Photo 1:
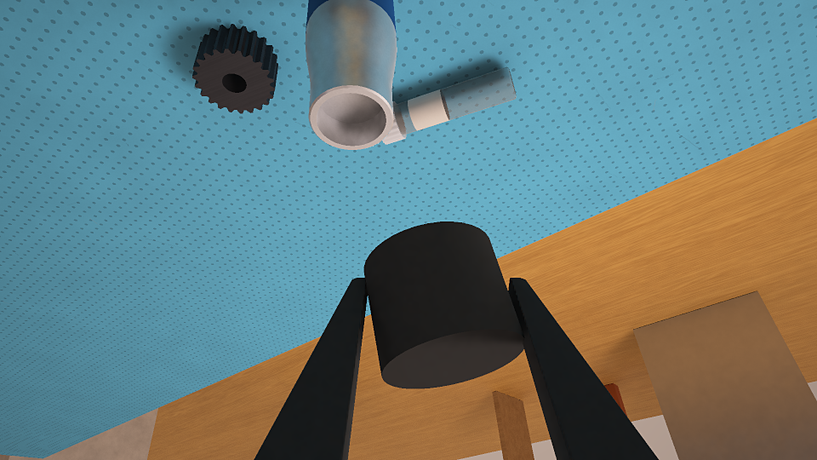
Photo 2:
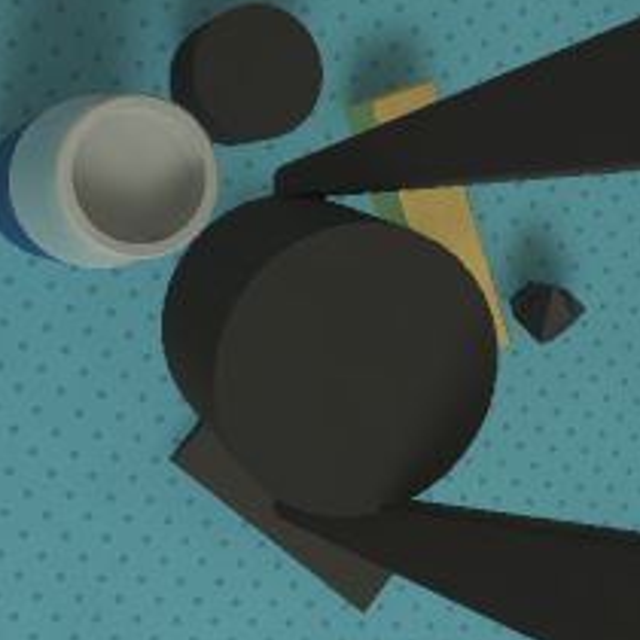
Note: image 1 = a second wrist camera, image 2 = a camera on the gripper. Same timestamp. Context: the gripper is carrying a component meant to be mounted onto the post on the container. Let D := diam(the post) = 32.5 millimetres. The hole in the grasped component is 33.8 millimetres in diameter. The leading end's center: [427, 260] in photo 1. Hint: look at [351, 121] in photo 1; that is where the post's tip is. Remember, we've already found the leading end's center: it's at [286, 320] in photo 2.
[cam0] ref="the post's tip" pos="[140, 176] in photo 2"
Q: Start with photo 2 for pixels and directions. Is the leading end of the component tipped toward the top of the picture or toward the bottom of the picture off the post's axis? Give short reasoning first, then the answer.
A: Leading end at [286, 320]
30 mm back along its center line: [358, 370]
If it were straight, that would be at [360, 340]
The difference has a component of 31.1 px toward the bottom of the picture
At about 8.01 px/mm, that's 31.1 / 8.01 = 3.9 mm
Its back end leans asin(3.9 / 30) = 7° that way, so its leading end points toward the top of the picture
Final answer: up
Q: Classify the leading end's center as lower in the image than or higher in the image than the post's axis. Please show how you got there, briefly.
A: Leading end at [286, 320], post at [140, 176]
Gap along the axis ≈ 69.2 mm
Pushed straight on, it lands at [178, 293]
Its miss has a component of 117.0 px toward the bottom of the picture
Scale that way ≈ 5.09 px/mm
Offset = 117.0 / 5.09 = 23.0 mm
Final answer: lower
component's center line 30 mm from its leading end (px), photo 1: [453, 358]
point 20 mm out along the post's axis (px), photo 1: [351, 159]
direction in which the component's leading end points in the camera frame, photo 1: [-0.20, -0.80, 0.56]
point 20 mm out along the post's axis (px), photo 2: [162, 173]
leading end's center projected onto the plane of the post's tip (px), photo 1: [411, 101]
